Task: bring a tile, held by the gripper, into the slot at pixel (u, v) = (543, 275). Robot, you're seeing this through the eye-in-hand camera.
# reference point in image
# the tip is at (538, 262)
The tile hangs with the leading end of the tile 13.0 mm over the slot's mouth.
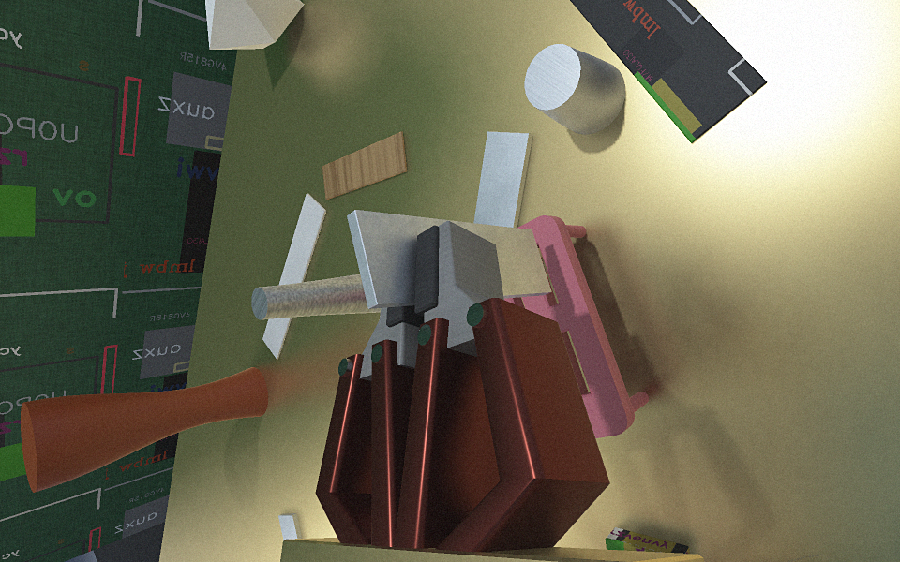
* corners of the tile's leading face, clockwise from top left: (524, 233), (532, 229), (552, 292), (543, 295)
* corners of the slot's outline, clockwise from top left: (528, 248), (537, 244), (558, 303), (548, 307)
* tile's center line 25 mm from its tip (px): (493, 261)
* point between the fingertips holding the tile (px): (440, 251)
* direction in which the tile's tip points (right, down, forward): [0.67, -0.02, 0.74]
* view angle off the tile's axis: 32°
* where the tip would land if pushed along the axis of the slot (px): (556, 261)
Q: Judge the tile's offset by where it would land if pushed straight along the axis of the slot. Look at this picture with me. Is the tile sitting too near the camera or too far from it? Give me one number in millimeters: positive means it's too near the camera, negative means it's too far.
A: +5.9 mm
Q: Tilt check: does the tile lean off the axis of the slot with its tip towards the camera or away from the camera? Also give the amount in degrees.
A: 1° towards
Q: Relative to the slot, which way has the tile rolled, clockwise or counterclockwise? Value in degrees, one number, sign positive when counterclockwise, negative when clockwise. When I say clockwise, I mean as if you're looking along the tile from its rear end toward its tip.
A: -1
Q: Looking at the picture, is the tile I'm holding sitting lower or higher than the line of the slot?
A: higher
